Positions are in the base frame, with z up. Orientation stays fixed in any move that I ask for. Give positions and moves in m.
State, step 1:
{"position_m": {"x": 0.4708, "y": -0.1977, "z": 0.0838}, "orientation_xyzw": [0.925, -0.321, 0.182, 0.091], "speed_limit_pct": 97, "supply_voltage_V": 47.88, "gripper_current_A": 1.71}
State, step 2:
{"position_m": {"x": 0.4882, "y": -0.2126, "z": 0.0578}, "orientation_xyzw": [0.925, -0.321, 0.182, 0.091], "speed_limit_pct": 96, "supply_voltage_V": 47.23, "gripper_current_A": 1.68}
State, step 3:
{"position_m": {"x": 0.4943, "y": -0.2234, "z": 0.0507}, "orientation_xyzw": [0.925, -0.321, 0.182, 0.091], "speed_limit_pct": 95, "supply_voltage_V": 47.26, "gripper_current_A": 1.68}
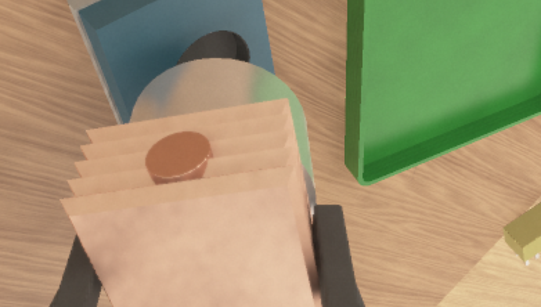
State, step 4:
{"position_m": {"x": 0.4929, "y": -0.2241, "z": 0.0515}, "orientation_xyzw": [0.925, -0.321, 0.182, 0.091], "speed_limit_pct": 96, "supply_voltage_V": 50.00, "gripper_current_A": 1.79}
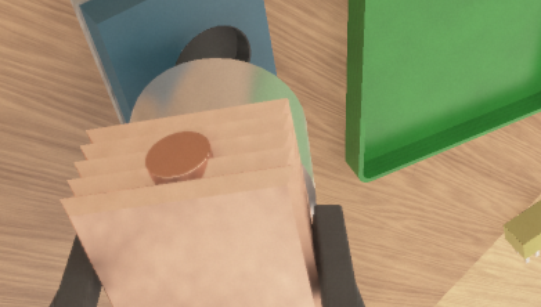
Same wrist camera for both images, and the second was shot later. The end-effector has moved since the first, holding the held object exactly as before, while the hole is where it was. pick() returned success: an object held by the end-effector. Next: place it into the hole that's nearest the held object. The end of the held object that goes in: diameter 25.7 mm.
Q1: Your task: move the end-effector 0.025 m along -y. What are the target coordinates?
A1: {"x": 0.4929, "y": -0.2491, "z": 0.0515}
